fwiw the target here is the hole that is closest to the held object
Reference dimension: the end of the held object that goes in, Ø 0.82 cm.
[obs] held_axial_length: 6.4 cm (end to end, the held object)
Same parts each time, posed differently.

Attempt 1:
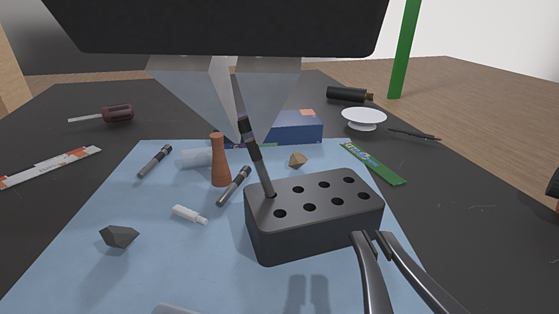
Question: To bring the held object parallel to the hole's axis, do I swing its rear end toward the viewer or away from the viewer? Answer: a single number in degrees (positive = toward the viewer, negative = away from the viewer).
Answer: 7
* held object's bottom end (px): [270, 194]
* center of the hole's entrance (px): [270, 194]

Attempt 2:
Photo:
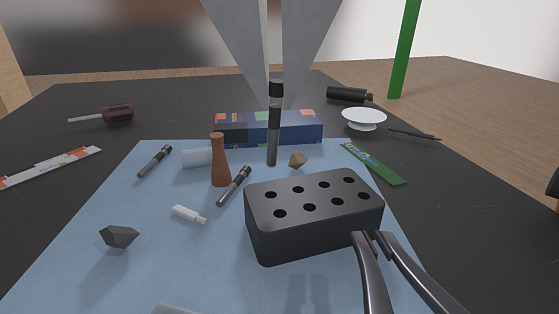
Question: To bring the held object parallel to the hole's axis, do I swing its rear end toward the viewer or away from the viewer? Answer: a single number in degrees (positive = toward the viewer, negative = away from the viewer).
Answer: -1
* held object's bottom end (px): [271, 165]
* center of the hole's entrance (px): [270, 194]

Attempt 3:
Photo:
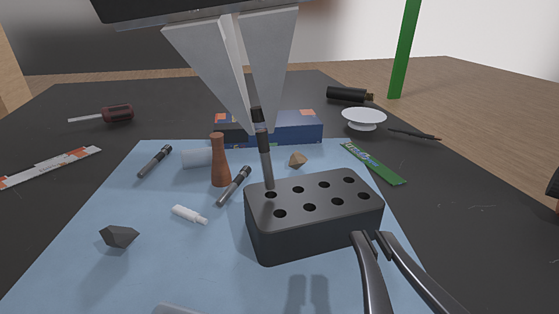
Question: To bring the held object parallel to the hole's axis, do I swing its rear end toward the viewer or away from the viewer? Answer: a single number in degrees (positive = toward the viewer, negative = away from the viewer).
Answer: 8
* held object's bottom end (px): [270, 189]
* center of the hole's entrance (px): [270, 194]

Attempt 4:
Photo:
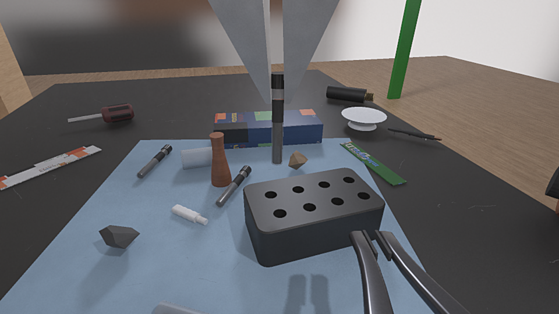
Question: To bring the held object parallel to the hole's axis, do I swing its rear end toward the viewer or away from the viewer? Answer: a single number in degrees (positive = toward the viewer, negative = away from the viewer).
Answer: 11
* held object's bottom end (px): [276, 163]
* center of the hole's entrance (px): [270, 194]

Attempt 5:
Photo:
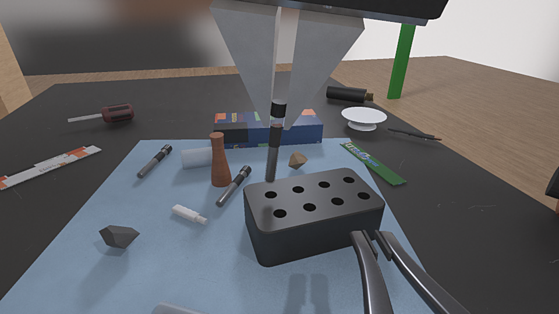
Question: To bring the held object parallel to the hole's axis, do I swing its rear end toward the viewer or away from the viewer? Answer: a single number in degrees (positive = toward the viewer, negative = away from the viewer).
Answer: -1
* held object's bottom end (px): [269, 181]
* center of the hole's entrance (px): [270, 194]

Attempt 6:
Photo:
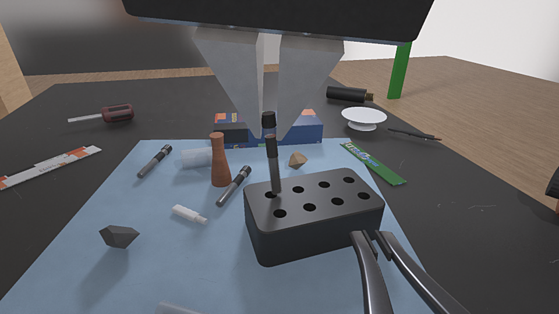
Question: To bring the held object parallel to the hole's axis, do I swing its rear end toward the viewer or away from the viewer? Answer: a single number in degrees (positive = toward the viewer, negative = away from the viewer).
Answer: 5
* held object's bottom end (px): [276, 192]
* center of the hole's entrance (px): [270, 194]

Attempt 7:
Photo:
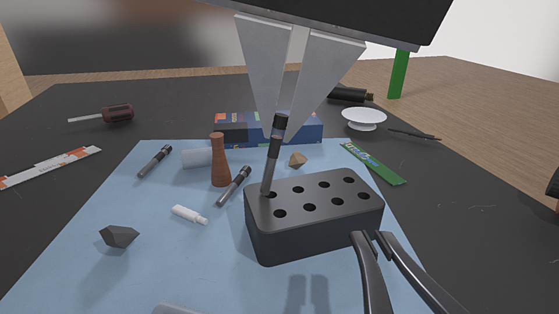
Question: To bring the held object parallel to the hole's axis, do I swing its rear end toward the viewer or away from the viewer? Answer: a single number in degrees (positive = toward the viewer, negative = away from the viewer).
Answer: 8
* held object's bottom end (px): [264, 193]
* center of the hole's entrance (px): [270, 194]

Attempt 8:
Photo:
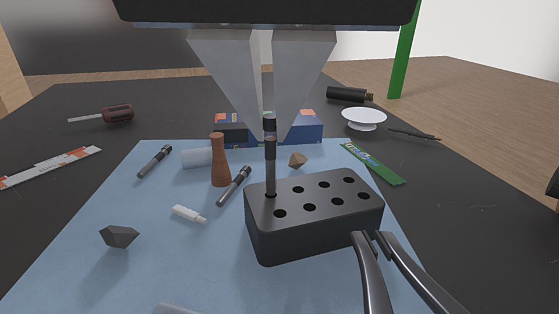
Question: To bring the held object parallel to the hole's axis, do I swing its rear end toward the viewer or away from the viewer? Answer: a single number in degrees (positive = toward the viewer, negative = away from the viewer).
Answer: 0
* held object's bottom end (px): [270, 192]
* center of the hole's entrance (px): [270, 194]
